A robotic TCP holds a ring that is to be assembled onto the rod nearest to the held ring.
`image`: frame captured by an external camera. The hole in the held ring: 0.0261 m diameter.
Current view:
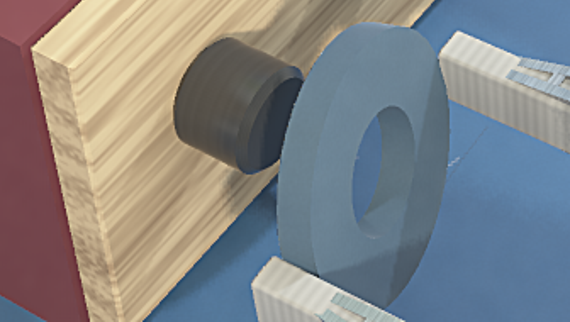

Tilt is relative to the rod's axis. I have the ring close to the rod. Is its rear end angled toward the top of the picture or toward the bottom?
Top
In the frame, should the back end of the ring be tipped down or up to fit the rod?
down
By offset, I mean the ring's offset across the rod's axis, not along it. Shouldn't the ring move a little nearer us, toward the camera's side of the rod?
Yes
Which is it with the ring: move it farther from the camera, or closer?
Move it closer to the camera, 1.9 mm.
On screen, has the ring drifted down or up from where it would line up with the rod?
Down
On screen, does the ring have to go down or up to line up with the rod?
Up
